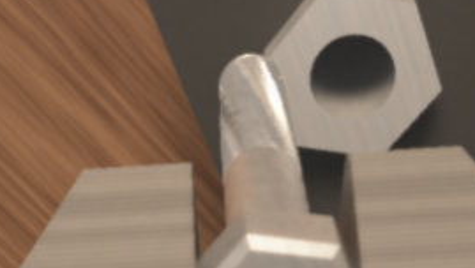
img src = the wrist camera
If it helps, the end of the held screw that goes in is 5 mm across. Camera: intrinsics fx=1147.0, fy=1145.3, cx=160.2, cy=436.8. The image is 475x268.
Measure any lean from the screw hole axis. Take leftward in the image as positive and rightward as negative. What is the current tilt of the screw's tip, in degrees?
3.7°

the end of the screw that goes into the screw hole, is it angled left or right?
left

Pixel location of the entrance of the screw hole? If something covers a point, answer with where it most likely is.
(352, 77)

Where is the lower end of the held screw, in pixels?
(250, 85)

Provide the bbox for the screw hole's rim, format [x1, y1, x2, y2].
[309, 34, 395, 118]

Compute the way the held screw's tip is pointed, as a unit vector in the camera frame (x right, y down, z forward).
[0.03, -0.56, 0.83]
